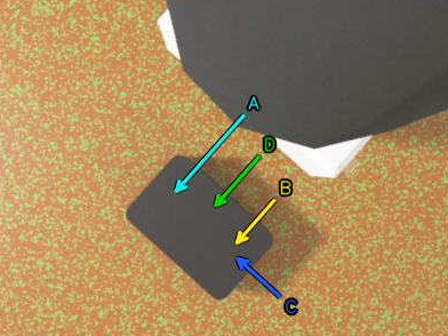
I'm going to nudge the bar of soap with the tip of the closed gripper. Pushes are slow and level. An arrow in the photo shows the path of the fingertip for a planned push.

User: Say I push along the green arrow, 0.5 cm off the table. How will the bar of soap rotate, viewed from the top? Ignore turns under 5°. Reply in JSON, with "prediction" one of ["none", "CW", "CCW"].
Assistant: {"prediction": "none"}
